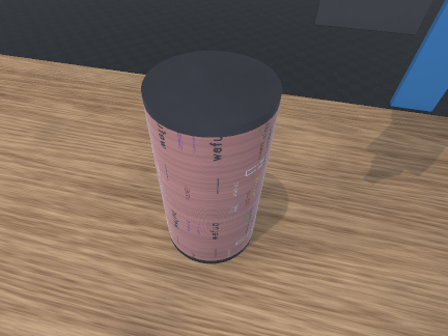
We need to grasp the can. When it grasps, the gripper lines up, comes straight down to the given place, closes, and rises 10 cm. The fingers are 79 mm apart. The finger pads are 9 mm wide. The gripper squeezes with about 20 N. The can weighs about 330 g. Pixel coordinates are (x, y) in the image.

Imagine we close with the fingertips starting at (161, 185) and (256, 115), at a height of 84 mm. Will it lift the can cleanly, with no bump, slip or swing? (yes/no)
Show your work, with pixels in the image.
Way in: clear.
The fingers overlap it by 38 mm from their tips.
Width at the pads: 65 mm
Once gripped, the pads press on it head-on.
Weight: about 330 g
Center of mass: (211, 172), 3 mm horizontally from the middle of where it's gripped
The pads can hold that.
Answer: yes
